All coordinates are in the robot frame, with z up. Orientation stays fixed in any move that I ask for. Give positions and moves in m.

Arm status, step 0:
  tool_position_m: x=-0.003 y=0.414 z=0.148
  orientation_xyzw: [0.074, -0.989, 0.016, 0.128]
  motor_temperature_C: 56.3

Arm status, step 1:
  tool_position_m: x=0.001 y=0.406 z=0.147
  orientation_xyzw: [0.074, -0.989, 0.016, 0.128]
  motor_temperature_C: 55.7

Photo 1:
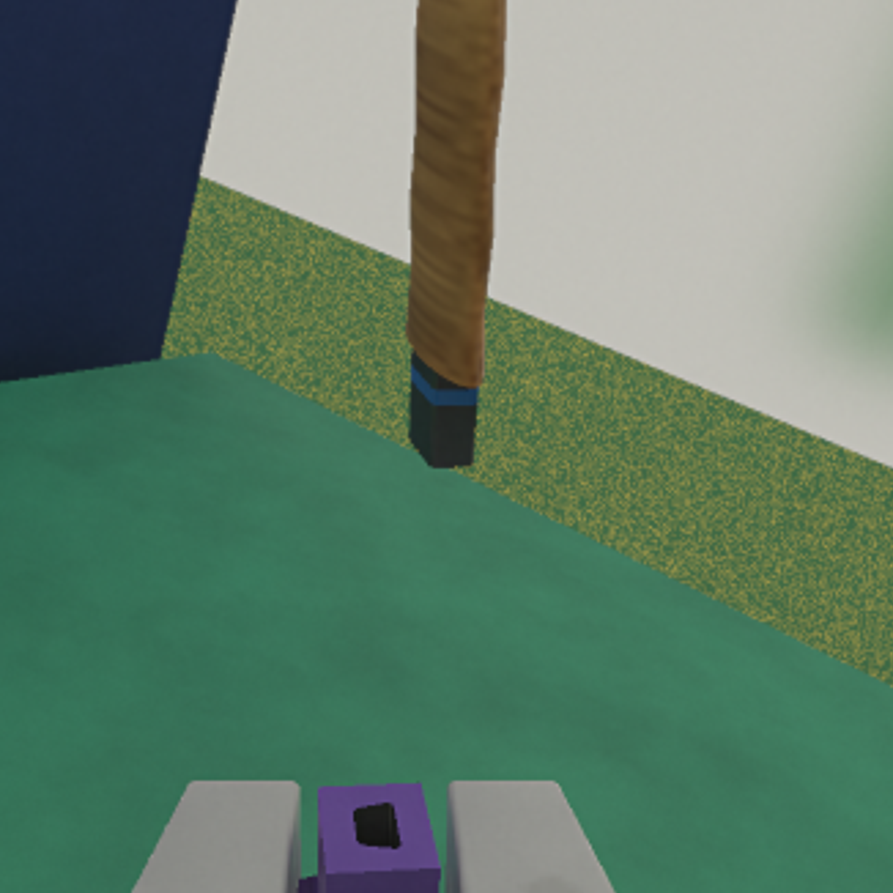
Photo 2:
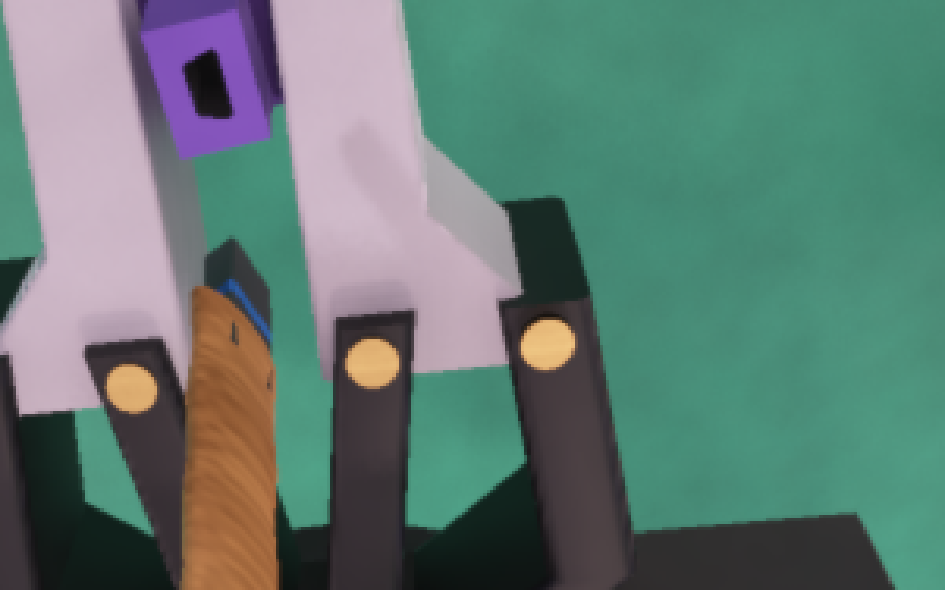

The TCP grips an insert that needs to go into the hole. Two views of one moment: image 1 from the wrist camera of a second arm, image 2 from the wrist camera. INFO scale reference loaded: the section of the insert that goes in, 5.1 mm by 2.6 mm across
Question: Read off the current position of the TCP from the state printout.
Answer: x=0.001 y=0.406 z=0.147

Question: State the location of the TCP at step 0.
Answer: x=-0.003 y=0.414 z=0.148

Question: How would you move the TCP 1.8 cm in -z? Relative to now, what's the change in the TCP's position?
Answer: x=0.000 y=0.000 z=-0.018

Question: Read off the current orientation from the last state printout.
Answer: [0.074, -0.989, 0.016, 0.128]
